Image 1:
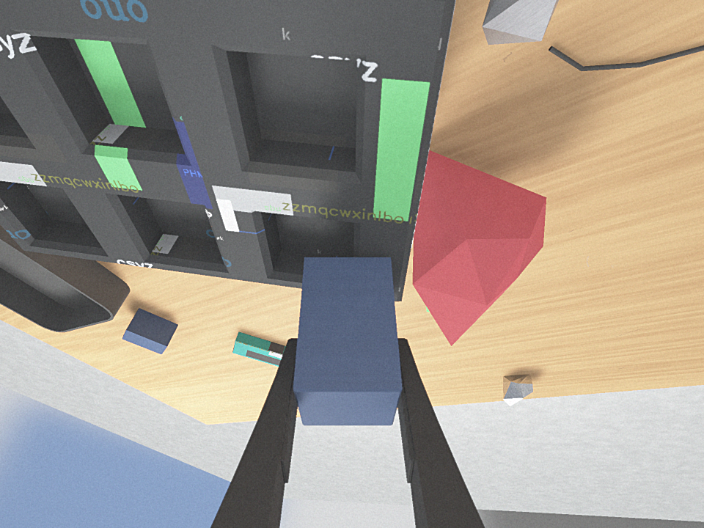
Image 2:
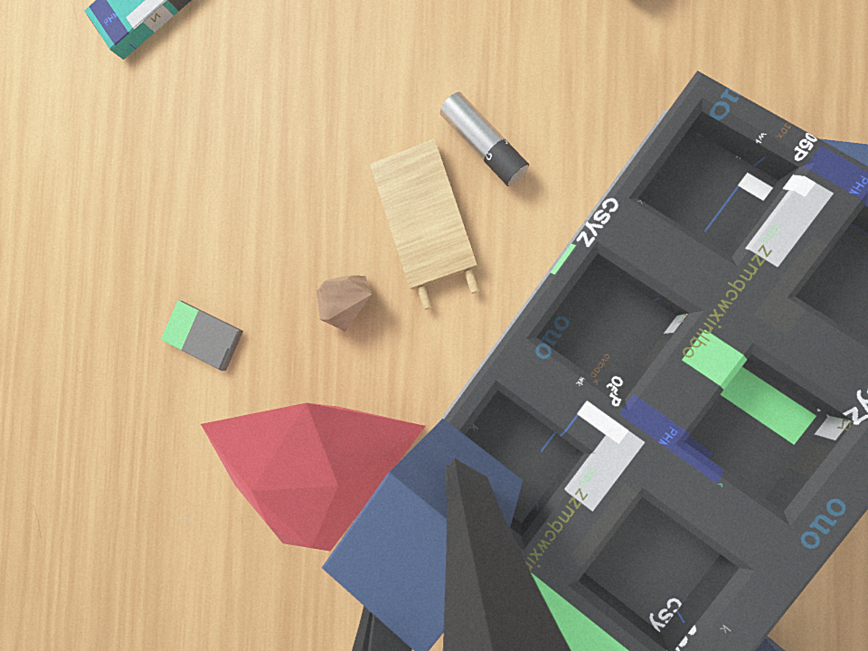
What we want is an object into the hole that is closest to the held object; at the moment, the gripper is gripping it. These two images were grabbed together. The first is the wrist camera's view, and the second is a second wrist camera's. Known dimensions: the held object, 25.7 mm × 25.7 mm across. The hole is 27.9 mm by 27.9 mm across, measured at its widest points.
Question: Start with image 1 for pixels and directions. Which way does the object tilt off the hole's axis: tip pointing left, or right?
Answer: left

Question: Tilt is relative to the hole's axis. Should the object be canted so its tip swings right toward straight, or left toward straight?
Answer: Right

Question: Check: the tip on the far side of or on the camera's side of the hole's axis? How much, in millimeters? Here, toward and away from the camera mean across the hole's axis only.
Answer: far side, 5.9 mm

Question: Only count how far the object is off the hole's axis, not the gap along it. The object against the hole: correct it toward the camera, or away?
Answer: toward the camera

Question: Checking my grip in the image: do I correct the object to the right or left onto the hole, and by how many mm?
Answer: Left, 14.2 mm

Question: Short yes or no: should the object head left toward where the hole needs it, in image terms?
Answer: Yes

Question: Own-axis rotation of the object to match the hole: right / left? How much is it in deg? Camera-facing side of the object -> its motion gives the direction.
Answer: 0 deg

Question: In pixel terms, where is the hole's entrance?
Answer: (308, 253)

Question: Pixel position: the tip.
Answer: (347, 281)

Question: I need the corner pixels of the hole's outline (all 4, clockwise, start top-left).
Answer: (258, 216), (353, 227), (352, 286), (272, 275)

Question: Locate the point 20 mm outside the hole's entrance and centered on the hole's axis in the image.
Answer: (292, 306)

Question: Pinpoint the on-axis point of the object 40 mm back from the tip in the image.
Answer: (347, 405)

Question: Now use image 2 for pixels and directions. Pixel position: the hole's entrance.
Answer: (509, 464)

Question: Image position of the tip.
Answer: (455, 484)

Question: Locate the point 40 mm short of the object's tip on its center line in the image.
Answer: (407, 563)

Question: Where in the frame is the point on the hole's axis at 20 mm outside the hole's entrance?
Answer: (508, 483)

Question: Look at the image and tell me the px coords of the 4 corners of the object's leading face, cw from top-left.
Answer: (443, 420), (520, 479), (466, 548), (394, 488)

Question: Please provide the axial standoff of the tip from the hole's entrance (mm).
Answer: 2.4 mm

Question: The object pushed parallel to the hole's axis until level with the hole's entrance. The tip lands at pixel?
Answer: (456, 482)

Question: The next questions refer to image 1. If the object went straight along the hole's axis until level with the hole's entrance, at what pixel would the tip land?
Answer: (348, 275)
